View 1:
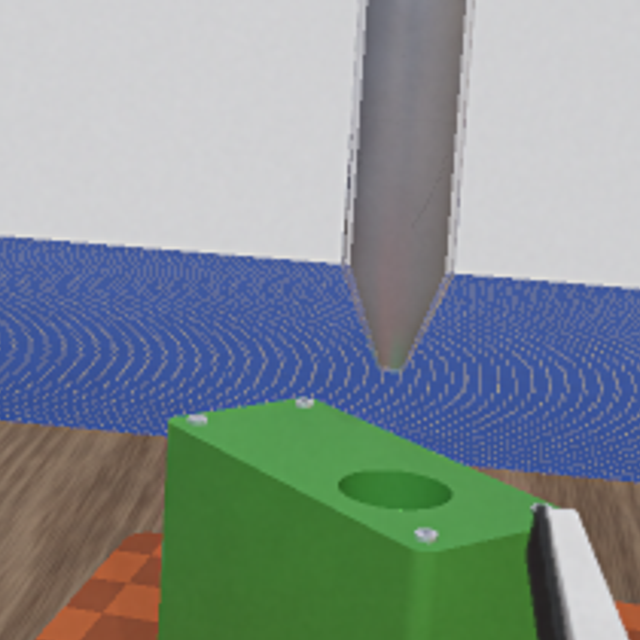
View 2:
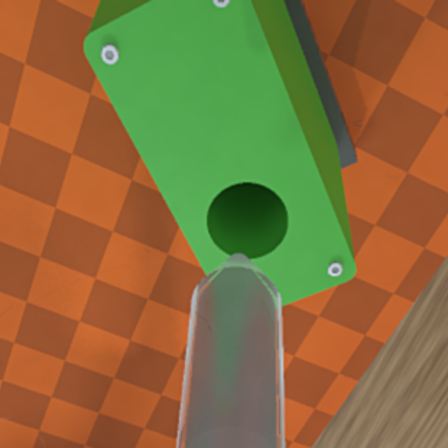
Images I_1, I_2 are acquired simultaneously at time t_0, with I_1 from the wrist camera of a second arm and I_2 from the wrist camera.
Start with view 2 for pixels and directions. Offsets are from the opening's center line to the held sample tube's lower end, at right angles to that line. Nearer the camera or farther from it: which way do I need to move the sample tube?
Farther from it.
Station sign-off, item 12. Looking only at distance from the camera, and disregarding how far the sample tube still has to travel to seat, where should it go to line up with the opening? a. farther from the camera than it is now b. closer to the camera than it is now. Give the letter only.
a
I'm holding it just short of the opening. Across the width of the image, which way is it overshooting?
To the left.
